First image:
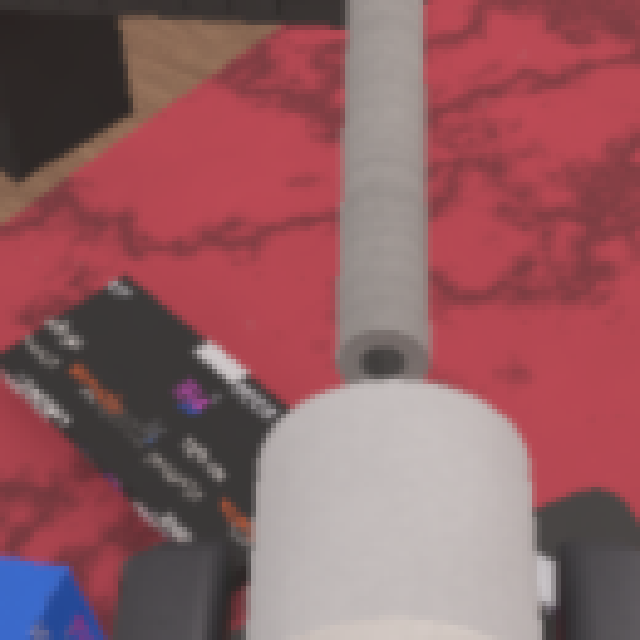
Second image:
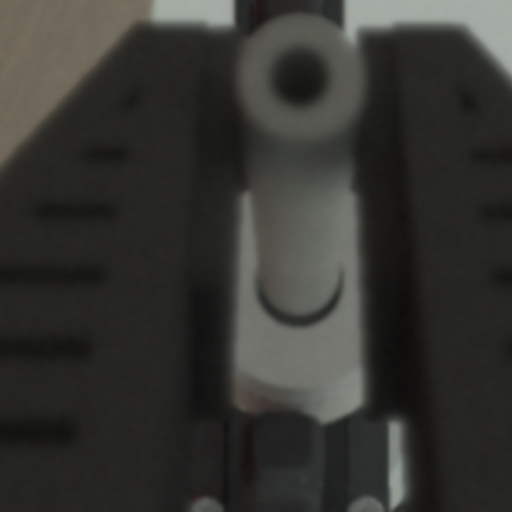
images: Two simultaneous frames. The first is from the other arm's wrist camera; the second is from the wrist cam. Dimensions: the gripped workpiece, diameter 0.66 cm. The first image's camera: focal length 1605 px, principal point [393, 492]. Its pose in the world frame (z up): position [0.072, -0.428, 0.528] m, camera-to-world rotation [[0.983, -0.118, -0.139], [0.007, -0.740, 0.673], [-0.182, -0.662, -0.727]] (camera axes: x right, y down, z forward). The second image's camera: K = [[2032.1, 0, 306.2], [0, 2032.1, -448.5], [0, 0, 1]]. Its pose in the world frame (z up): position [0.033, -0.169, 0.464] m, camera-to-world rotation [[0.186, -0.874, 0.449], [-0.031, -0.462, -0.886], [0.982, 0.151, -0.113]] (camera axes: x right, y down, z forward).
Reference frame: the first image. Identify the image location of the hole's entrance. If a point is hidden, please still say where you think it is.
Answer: [393, 474]

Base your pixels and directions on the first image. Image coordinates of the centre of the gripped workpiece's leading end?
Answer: [382, 363]

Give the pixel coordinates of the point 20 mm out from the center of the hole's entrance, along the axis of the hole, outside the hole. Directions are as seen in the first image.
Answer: [393, 268]

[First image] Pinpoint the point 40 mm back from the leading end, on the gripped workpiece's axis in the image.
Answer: [385, 30]

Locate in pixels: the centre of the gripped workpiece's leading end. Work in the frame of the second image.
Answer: [299, 272]

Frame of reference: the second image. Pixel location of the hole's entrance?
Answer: [298, 279]

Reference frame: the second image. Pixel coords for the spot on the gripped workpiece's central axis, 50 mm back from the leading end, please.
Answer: [299, 157]

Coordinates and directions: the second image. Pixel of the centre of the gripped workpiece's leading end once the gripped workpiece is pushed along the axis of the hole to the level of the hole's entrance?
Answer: [299, 289]

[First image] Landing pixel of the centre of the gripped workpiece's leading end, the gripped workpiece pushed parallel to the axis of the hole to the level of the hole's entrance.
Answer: [382, 474]

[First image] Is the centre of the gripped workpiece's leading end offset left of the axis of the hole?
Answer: yes

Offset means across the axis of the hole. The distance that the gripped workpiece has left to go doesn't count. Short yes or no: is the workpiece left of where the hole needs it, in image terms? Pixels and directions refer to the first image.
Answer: Yes

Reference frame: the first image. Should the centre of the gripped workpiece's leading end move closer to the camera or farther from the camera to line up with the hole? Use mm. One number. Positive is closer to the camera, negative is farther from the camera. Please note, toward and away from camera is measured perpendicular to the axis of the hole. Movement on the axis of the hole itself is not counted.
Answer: 0

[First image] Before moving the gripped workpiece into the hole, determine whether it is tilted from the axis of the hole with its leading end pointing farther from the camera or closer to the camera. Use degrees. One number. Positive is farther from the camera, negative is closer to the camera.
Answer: 0
